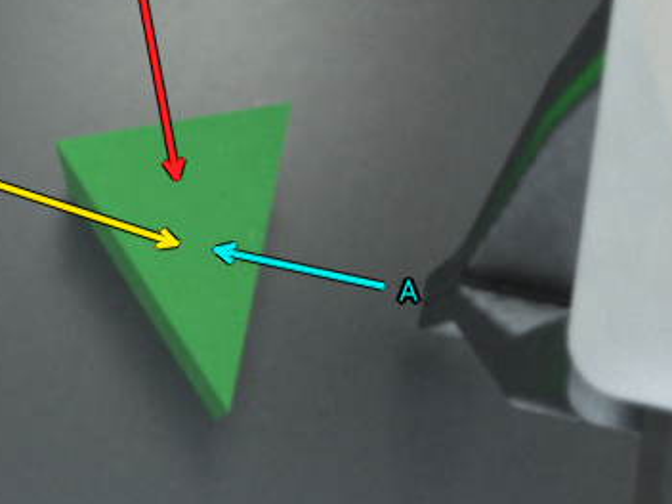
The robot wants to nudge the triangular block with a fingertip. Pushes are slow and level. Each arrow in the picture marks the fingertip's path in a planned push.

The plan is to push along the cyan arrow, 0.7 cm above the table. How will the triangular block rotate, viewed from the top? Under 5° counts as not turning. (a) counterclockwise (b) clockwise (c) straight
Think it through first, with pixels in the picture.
The push goes from [382, 286] to [217, 250].
In the picture, it goes mostly left.
The center of mass is at [187, 234]. Projected to the push's height, it's at [185, 244].
The push's line passes through the center of mass.
Pushing left, through the center of mass, slides it with almost no turn.
Answer: c
